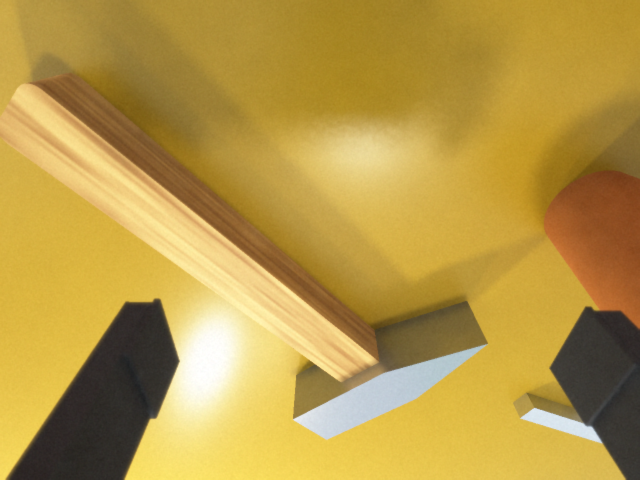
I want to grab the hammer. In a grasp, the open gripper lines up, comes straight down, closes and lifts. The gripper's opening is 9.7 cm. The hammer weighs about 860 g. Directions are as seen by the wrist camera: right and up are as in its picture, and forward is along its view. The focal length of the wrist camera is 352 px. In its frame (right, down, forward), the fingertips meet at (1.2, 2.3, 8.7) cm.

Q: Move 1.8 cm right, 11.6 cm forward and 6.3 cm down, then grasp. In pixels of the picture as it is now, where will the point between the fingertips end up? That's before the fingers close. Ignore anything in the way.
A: (372, 389)

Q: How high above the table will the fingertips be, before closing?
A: 3.2 cm

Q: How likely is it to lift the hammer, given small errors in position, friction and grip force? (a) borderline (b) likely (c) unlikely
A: a

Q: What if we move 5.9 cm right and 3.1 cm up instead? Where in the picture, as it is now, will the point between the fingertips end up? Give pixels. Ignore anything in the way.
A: (608, 207)

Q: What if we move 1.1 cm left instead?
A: (324, 335)

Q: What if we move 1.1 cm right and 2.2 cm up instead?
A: (412, 247)
